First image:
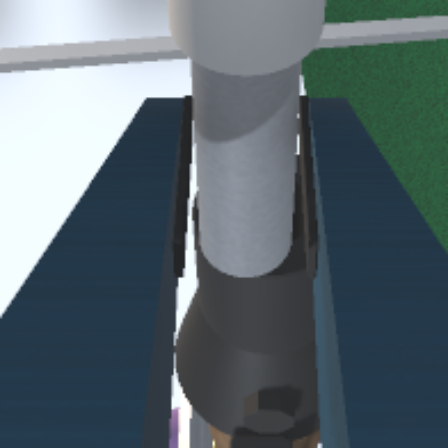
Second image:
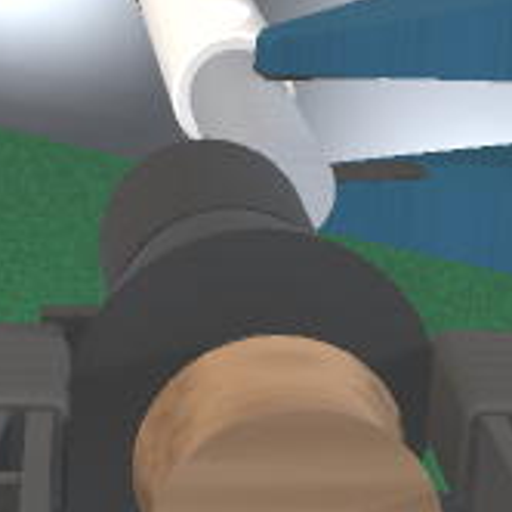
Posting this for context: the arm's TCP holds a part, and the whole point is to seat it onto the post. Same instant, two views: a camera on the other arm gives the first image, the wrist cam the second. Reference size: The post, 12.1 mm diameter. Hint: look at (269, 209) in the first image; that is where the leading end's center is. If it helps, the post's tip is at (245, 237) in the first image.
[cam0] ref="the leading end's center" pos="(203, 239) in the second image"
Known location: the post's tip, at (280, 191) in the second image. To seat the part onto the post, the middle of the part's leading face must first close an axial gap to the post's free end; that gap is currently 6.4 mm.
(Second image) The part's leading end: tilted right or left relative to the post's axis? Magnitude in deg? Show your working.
Leading end at (203, 239)
50 mm back along its center line: (266, 448)
If it were straight, that would be at (267, 442)
The difference has a component of 2.7 px left
At about 12.5 px/mm, that's 2.7 / 12.5 = 0.2 mm
Its rear end leans asin(0.2 / 50) = 0° that way
Answer: 0°
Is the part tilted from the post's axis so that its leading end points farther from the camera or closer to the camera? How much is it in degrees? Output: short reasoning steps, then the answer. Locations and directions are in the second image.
If it were straight, the part would be seen about 20° from end-on
It's seen about 20° from end-on
Its rear end leans 20 - 20 = 0°
Answer: 0°
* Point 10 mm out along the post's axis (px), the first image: (245, 277)
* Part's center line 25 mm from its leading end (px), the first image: (268, 300)
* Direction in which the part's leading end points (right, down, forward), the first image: [-0.01, -0.71, -0.70]
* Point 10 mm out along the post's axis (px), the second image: (293, 220)
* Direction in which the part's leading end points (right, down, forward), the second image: [-0.15, -0.38, 0.91]
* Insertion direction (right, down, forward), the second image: [-0.15, -0.37, 0.92]
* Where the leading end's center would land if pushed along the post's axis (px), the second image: (197, 219)
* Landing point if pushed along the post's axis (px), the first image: (269, 182)
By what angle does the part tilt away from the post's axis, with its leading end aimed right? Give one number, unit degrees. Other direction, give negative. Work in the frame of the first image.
-1
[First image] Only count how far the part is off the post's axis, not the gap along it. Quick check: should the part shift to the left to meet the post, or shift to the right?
It should shift to the left.
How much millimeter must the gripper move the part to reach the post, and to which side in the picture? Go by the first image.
3.1 mm to the left
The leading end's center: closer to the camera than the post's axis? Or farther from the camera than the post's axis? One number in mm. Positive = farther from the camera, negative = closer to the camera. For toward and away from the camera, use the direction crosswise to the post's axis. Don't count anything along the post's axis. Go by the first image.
8.8
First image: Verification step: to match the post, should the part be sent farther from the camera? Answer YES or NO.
NO
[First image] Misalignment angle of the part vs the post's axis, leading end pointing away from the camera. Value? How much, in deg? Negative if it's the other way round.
0
